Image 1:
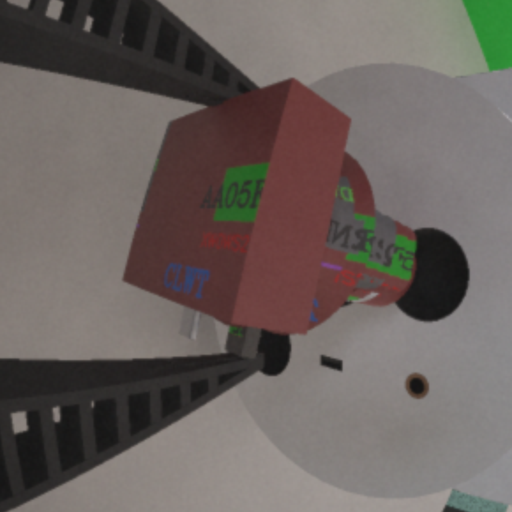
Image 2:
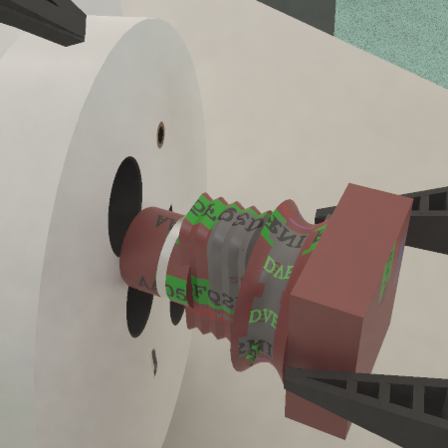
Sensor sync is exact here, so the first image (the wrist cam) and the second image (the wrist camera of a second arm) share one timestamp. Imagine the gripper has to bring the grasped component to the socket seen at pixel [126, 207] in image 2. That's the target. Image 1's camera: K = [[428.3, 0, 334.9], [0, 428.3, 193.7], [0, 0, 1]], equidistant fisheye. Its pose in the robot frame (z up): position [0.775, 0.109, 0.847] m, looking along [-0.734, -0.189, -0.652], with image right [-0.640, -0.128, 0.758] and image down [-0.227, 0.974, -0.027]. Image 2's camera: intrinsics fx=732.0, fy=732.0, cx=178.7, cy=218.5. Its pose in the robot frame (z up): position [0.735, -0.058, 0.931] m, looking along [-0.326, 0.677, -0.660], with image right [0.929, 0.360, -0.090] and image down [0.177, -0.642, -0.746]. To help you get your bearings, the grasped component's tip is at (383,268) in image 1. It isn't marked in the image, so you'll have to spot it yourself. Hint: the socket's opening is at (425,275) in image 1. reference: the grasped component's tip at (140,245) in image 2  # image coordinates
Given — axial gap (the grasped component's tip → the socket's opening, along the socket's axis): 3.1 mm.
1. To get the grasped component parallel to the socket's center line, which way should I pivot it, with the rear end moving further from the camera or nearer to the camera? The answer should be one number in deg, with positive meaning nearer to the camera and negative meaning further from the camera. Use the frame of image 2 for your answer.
-8
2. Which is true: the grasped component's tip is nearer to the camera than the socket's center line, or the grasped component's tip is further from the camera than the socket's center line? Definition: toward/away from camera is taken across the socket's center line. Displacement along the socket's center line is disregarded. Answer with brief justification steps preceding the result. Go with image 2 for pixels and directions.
Image 2: tip at (140,245), socket at (126,207)
Image 1: tip at (383,268), socket at (425,275)
Let g be the gap along the axis, d the offset away from image 2's camera, and s the offset downward in image 2
s ≈ 12.6 mm
In image 2 it looks 6.3 mm out along the axis: 0.95 g + 0.32 d - 0.01 s = 6.3
In image 1 it looks -3.5 mm across the axis (down is positive): 0.61 d - 0.79 s = -3.5
Solving: g = 3.2 mm, d = 10.6 mm
So: Further
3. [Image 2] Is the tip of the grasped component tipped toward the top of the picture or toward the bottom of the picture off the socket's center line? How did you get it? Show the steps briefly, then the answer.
Tip at (140,245)
50 mm back along its center line: (274,288)
If it were straight, that would be at (283,263)
The difference has a component of 25.0 px toward the bottom of the picture
At about 3.06 px/mm, that's 25.0 / 3.06 = 8.2 mm
Its rear end leans asin(8.2 / 50) = 9° that way, so its tip points toward the top of the picture
So: Up
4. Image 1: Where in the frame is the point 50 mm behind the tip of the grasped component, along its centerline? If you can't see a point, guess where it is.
(287,233)
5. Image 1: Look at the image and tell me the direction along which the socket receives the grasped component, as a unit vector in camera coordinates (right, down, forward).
[0.65, 0.12, 0.75]
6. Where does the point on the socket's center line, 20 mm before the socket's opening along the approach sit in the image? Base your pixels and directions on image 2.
(183,213)
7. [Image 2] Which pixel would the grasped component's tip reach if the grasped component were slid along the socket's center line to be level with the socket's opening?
(131,244)
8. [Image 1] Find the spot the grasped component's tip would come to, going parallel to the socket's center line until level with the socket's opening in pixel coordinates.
(388,268)
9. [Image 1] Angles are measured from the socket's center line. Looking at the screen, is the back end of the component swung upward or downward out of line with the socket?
upward
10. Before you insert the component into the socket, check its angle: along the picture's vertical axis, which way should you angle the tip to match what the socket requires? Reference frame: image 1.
Up
